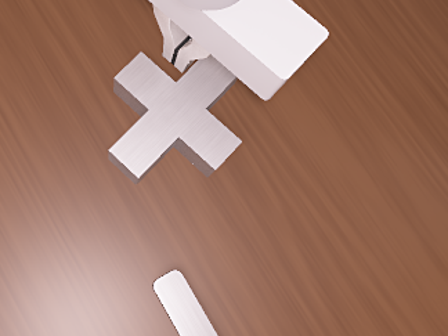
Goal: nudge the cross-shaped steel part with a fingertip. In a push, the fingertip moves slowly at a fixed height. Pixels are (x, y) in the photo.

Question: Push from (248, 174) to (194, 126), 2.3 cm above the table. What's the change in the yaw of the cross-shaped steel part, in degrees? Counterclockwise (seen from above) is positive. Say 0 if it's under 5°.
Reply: 0
